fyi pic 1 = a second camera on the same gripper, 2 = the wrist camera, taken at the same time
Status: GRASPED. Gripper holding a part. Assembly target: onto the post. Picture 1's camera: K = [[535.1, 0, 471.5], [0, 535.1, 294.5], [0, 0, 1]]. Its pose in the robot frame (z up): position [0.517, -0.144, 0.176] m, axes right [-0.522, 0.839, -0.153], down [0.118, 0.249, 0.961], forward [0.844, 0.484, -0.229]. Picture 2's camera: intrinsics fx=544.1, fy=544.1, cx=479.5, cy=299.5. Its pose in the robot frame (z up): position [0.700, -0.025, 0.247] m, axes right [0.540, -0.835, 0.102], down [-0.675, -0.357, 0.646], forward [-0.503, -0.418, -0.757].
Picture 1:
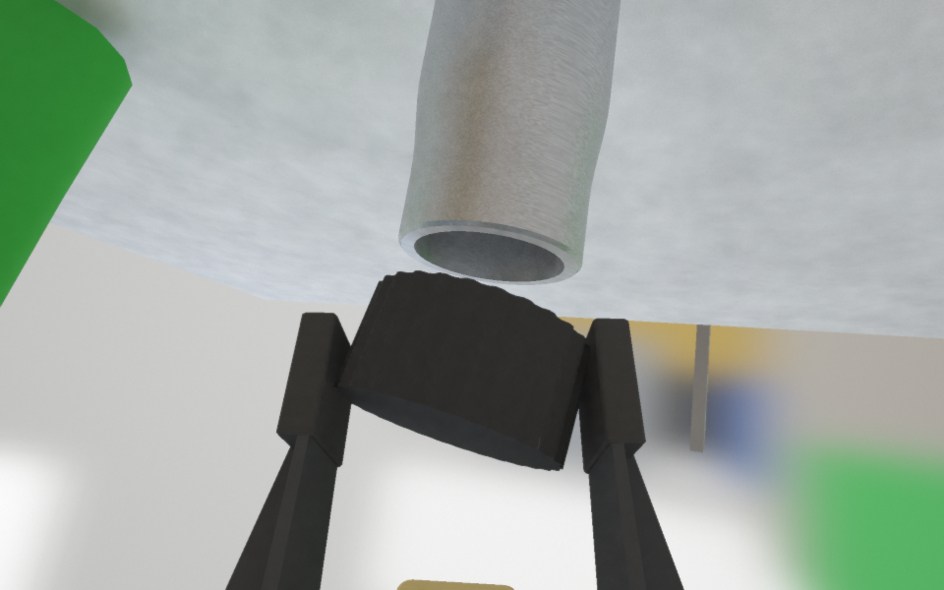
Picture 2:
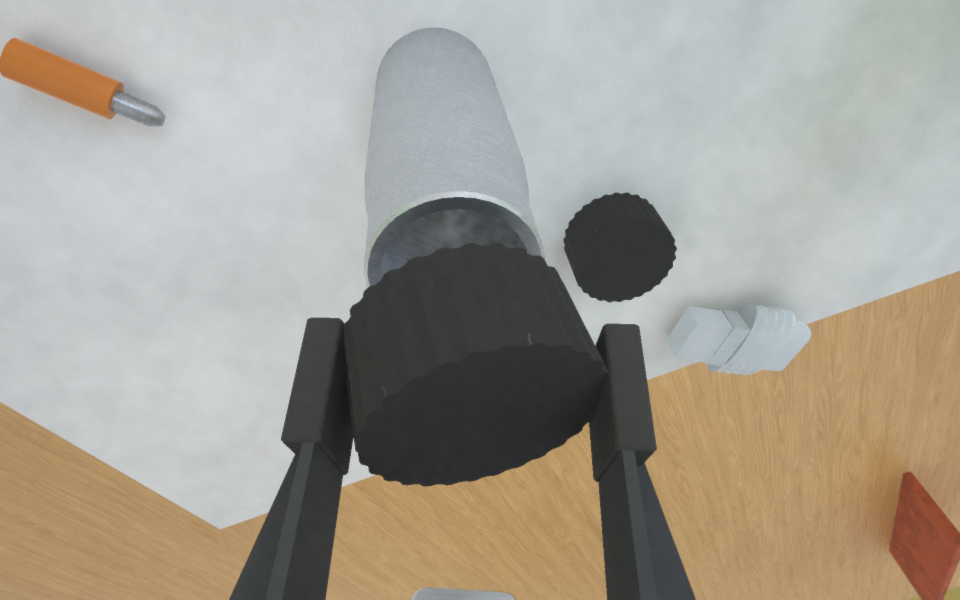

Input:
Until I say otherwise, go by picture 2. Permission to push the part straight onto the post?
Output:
No. Swing the part's back end 8.9° to the left and 9.1° toward the viewer, pivoting on its leading end. Shift the part 1 mm to the right and 2 mm toward the viewer. Then push it straight on.
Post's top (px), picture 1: [488, 259]
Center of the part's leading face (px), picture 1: [481, 326]
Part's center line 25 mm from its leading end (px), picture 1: [447, 425]
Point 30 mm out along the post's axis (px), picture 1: [470, 375]
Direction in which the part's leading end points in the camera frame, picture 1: [0.31, -0.88, 0.36]
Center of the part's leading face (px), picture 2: [457, 328]
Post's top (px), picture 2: [456, 273]
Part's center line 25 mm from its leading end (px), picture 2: [486, 419]
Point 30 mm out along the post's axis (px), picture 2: [465, 357]
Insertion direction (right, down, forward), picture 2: [-0.10, -0.65, 0.76]
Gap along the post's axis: 18 mm
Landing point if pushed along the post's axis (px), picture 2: [453, 281]
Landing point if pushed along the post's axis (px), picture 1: [492, 257]

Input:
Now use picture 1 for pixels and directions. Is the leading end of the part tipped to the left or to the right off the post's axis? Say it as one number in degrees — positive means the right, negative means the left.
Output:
9.7

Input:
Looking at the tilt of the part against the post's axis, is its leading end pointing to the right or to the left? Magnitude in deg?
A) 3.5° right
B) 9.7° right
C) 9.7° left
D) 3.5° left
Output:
B
